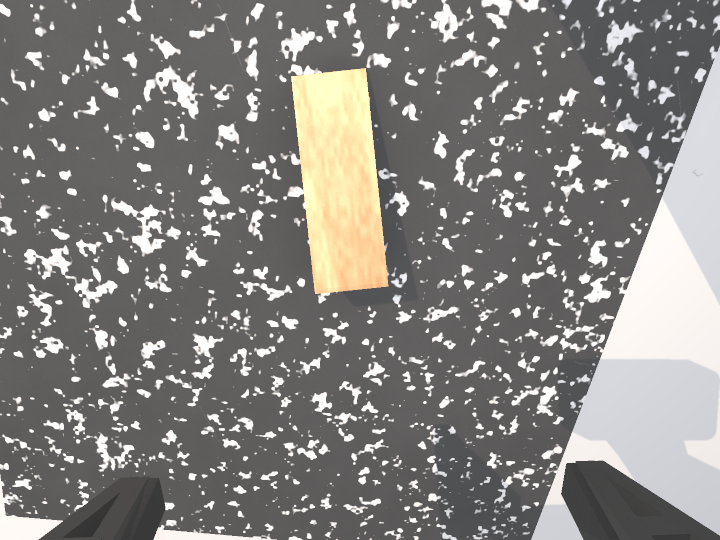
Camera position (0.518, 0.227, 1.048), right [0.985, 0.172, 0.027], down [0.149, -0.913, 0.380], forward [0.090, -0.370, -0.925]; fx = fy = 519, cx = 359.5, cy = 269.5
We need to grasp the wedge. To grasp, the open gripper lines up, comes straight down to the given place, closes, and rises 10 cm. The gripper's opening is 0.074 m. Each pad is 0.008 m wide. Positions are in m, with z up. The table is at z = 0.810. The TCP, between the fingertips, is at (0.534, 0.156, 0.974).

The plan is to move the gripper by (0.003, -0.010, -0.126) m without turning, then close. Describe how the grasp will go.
The fingers miss it, and close on air.
